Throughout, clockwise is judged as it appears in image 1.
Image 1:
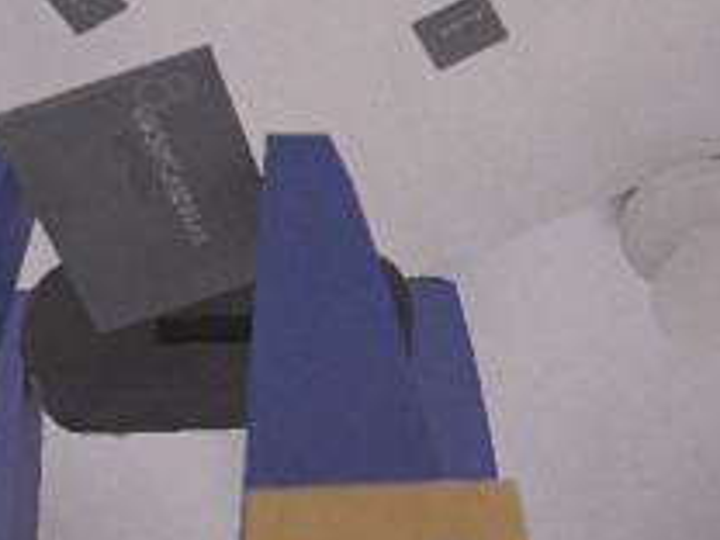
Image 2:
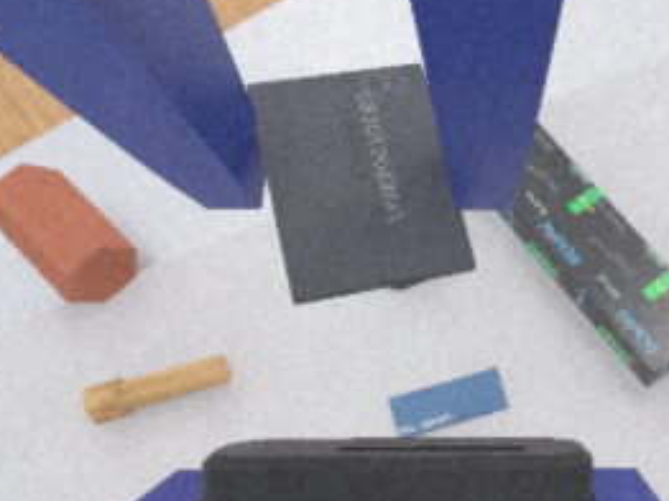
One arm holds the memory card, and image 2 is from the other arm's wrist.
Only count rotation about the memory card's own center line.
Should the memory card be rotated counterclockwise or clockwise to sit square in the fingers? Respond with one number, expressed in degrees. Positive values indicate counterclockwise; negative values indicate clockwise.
-9
